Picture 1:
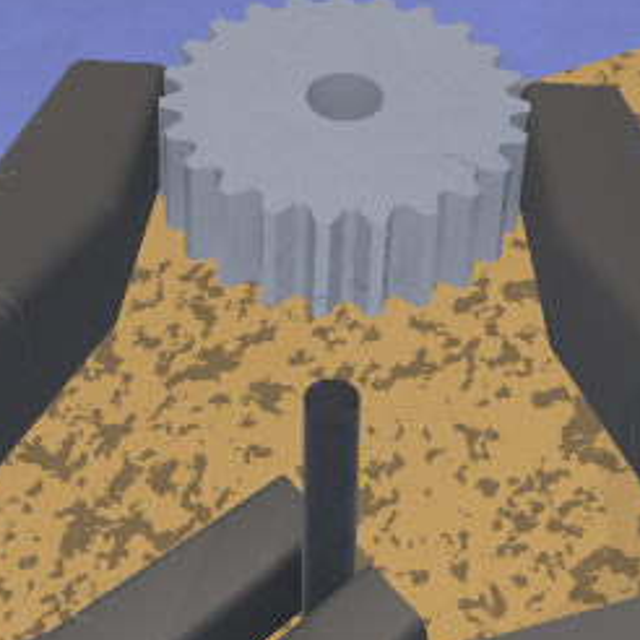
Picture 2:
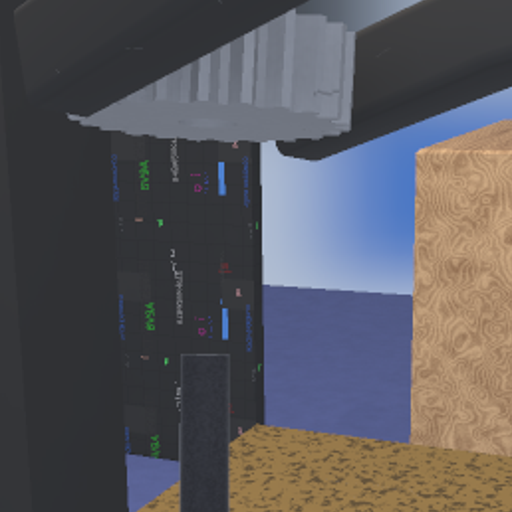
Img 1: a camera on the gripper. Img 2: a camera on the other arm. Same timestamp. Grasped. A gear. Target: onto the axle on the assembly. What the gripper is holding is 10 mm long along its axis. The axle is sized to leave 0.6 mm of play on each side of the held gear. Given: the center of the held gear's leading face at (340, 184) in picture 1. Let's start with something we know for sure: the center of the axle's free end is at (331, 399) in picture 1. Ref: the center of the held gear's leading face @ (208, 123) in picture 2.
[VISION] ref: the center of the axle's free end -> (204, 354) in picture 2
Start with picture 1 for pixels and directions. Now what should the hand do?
Tilt the gear's tail end 2° away from the viewer, pivoting on its leading end. Then push it straight on.
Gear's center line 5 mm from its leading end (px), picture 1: (342, 140)
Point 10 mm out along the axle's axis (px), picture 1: (333, 319)
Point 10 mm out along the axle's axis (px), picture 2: (205, 264)
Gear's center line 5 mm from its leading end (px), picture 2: (210, 77)
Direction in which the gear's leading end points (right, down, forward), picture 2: [-0.05, 1.00, 0.06]
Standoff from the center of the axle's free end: 25.5 mm
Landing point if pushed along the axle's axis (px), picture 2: (207, 354)
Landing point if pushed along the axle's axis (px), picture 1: (336, 399)
